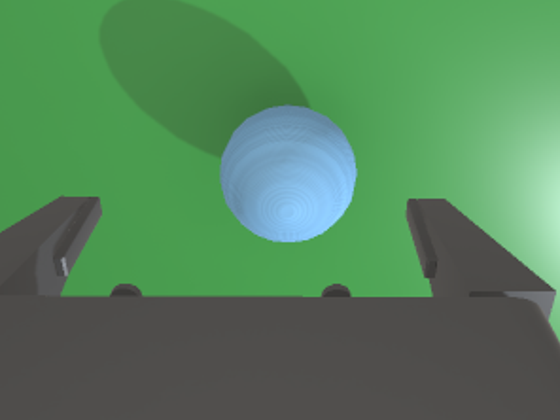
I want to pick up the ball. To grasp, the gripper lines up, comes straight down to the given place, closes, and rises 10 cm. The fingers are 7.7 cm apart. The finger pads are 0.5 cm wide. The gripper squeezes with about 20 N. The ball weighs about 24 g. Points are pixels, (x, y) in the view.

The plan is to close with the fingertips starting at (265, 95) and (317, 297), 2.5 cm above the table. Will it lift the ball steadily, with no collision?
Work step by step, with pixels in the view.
Way in: clear.
The fingers overlap it by 1.7 cm from their tips.
Width at the pads: 4.0 cm
Once gripped, the pads press on it about 10° from head-on.
Weight: about 24 g
Center of mass: (288, 172), 0.0 cm horizontally from the middle of where it's gripped
The pads can hold that.
Answer: Yes
